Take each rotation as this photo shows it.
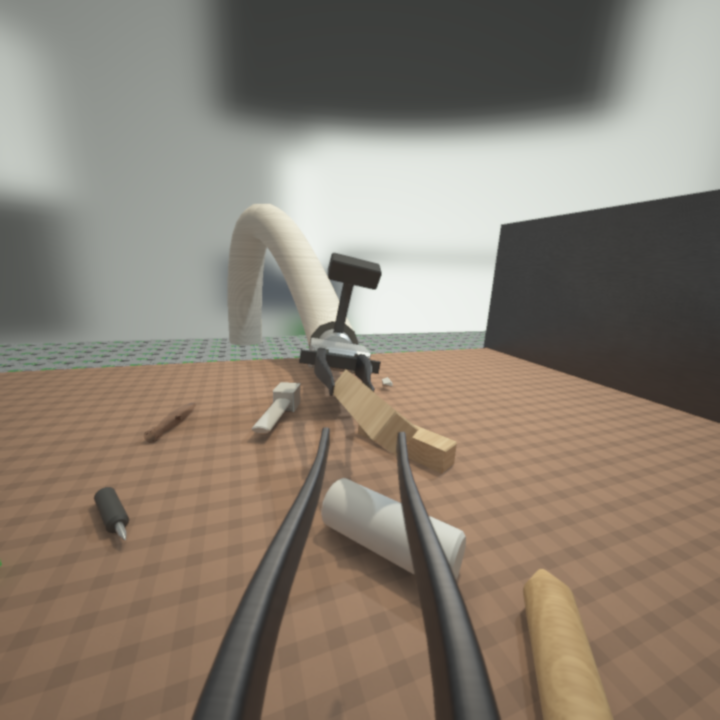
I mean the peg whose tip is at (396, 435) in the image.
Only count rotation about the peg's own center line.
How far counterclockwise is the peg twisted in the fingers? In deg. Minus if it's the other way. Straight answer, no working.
-32
